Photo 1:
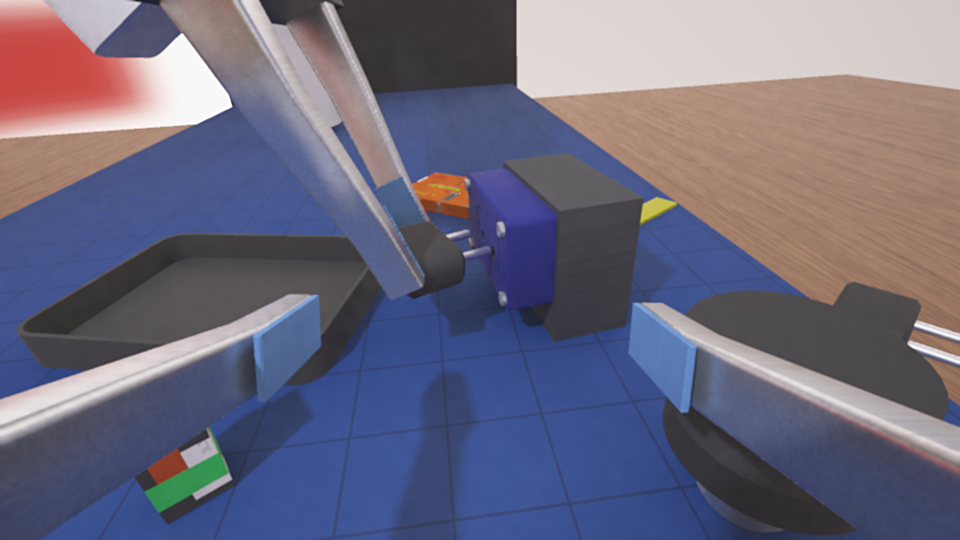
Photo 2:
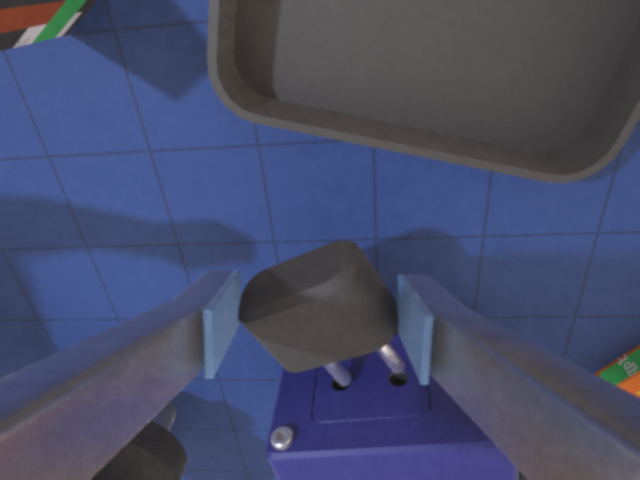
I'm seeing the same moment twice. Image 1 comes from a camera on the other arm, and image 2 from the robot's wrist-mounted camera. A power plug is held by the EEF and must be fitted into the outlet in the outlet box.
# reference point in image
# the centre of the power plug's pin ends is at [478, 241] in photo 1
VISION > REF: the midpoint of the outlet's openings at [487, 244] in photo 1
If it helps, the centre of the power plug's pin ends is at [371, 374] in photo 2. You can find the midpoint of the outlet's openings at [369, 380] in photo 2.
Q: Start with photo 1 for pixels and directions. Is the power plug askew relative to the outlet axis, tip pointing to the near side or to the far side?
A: far side
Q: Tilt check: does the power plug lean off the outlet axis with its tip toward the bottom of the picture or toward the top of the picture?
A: up
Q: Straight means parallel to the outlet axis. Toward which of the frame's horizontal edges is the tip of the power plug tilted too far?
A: Toward the top edge
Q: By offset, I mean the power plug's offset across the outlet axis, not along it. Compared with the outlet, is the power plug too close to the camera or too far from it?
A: Too far
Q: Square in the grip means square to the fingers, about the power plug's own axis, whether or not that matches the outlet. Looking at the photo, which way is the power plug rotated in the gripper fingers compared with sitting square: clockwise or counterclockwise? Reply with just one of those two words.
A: clockwise
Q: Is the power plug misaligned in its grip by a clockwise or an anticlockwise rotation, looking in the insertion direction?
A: Clockwise
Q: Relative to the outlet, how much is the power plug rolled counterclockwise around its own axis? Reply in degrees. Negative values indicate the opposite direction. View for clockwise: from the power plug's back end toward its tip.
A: -5
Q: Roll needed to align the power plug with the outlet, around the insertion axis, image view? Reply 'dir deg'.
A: ccw 5
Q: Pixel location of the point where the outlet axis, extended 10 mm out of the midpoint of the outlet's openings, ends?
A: [468, 247]
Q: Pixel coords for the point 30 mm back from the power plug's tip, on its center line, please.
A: [425, 256]
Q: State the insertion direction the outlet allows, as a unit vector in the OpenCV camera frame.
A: [0.97, -0.17, 0.19]
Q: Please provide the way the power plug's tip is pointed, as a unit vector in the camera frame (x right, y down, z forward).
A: [0.84, -0.26, 0.48]
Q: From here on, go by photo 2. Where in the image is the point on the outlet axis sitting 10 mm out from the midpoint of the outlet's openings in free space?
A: [363, 359]
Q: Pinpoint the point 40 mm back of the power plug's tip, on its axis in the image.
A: [303, 291]
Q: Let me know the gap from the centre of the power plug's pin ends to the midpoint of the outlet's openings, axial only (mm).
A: 4.2 mm
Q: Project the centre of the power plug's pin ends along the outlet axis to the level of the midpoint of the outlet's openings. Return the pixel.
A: [374, 383]
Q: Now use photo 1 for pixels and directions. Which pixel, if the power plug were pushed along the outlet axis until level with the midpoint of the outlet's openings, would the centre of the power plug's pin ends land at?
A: [486, 240]
